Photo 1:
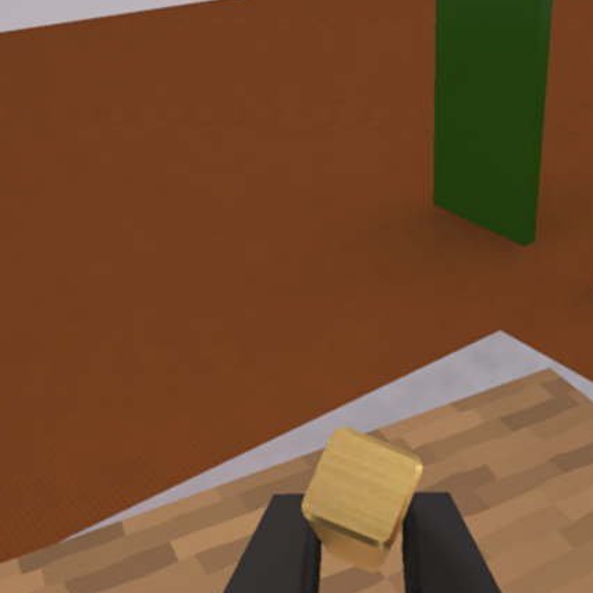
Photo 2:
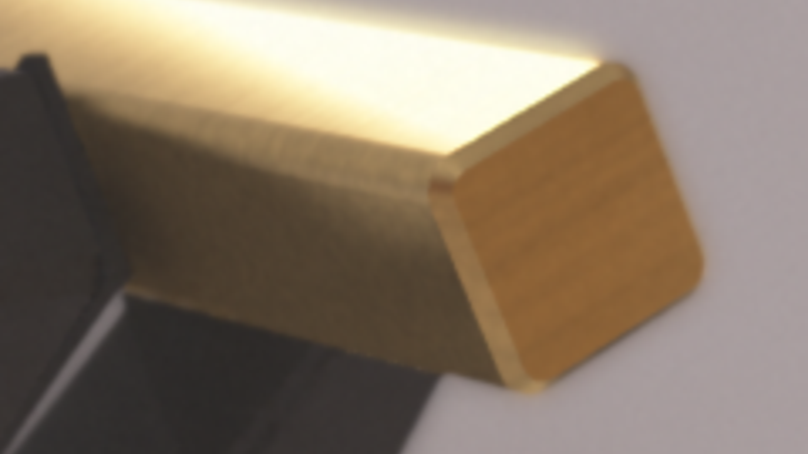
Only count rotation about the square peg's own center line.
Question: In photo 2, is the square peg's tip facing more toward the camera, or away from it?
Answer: Toward
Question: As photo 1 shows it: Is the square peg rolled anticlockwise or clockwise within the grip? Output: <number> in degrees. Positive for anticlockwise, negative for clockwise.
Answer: -22
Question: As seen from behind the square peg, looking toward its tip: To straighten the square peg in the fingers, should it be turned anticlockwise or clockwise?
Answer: Anticlockwise
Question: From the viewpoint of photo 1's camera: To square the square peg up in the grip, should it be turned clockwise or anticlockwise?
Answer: Anticlockwise
